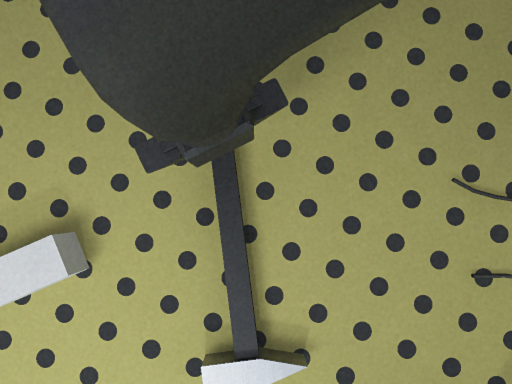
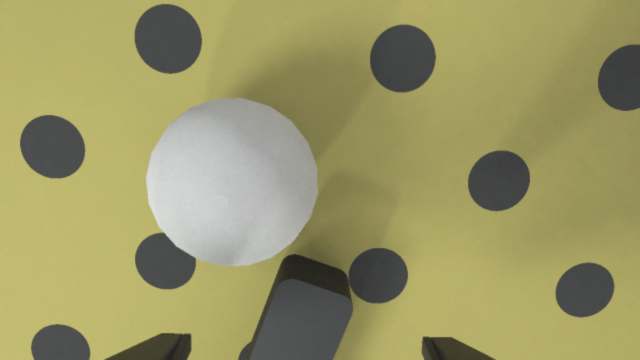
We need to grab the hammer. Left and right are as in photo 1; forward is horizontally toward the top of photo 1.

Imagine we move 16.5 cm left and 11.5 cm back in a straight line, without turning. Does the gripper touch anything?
Yes
